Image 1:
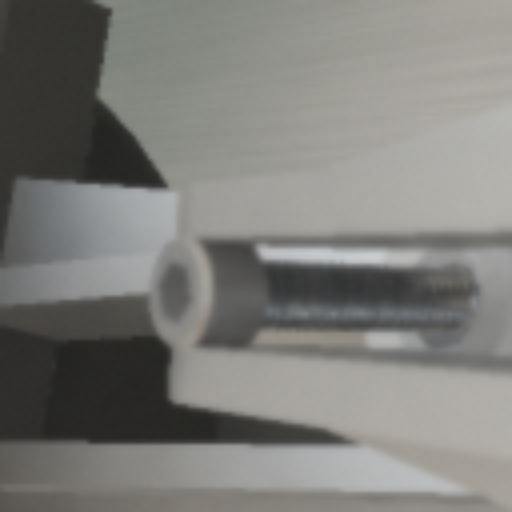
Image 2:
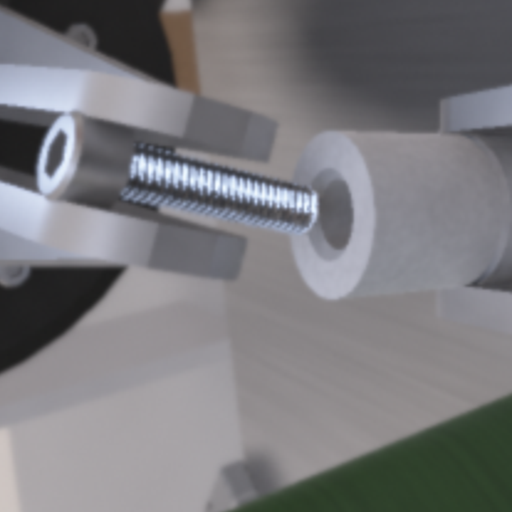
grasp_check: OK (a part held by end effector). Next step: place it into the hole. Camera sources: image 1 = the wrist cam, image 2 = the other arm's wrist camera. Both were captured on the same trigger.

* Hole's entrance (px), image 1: [436, 302]
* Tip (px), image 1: [457, 300]
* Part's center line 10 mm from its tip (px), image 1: [323, 296]
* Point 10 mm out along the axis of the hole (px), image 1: [314, 260]
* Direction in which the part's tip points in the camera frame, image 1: [0.81, 0.08, 0.58]
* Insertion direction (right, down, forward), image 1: [0.76, 0.30, 0.58]
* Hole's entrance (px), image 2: [328, 214]
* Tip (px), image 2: [307, 211]
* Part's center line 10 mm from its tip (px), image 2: [192, 185]
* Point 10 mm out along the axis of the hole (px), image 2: [205, 218]
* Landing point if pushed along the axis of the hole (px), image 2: [313, 211]
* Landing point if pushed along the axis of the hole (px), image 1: [463, 303]

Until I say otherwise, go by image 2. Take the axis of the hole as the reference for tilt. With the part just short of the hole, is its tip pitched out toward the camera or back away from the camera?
Back away from the camera

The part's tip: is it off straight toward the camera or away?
Away, by 4°.

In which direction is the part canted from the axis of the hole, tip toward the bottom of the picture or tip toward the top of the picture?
Down

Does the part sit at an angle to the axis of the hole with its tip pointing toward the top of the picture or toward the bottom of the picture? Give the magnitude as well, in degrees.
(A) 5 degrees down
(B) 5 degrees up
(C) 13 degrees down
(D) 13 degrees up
C

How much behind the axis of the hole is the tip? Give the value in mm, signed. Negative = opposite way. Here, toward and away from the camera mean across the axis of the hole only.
2.4

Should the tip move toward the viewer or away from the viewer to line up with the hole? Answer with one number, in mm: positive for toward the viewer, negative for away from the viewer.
2.4

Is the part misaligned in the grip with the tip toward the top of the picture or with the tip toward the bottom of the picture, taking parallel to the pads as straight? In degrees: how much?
0 degrees
